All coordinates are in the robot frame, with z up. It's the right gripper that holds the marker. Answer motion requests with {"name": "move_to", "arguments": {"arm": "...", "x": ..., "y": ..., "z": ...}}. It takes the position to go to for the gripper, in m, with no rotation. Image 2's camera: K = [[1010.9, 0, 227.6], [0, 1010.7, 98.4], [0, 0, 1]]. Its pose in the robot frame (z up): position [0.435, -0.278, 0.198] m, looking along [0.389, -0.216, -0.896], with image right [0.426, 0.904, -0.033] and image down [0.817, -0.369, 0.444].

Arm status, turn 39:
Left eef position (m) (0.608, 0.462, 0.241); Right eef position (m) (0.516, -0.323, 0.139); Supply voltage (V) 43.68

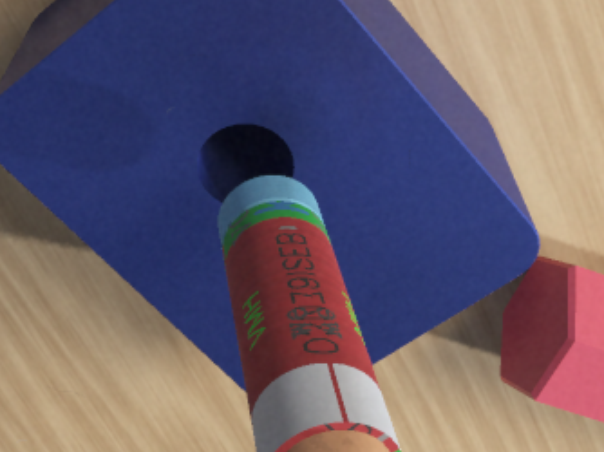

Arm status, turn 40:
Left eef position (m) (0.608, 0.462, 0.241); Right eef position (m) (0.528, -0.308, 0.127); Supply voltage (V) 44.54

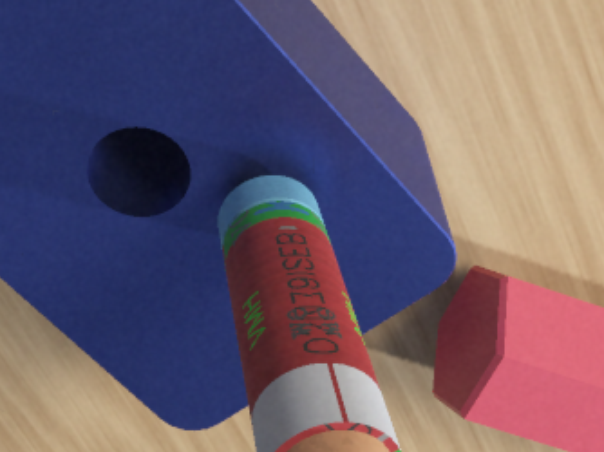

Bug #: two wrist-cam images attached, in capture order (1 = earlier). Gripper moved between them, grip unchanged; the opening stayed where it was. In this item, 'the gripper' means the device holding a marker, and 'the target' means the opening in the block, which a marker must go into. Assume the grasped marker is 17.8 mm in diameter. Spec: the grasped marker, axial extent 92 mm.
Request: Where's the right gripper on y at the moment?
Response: -0.308 m
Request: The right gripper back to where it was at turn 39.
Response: {"name": "move_to", "arguments": {"arm": "right", "x": 0.516, "y": -0.323, "z": 0.139}}
